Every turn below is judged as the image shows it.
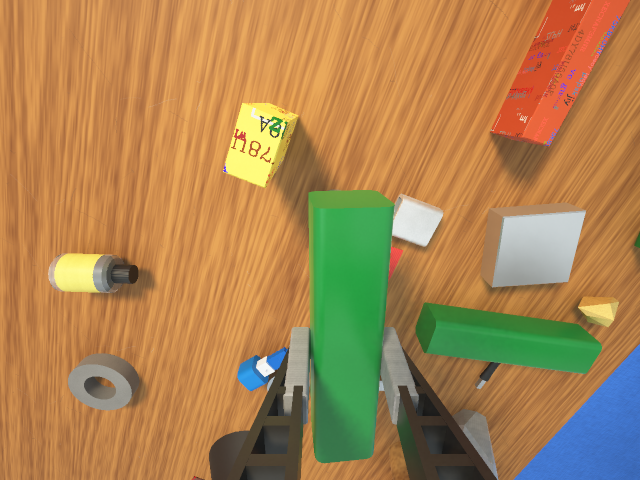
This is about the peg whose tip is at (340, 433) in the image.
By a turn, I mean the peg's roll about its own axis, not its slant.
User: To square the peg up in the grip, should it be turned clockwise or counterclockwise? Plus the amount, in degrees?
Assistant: clockwise, 6.0°
